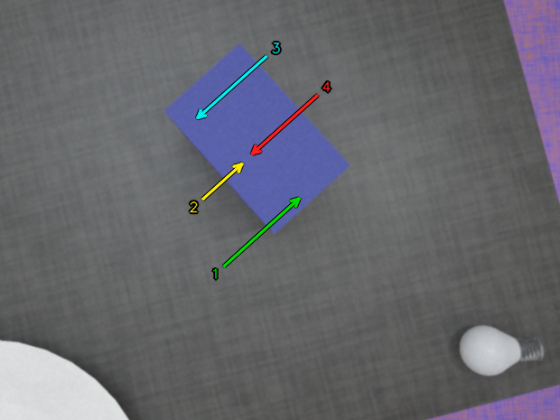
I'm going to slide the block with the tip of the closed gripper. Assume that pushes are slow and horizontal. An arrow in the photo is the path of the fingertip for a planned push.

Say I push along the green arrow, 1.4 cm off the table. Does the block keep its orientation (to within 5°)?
No
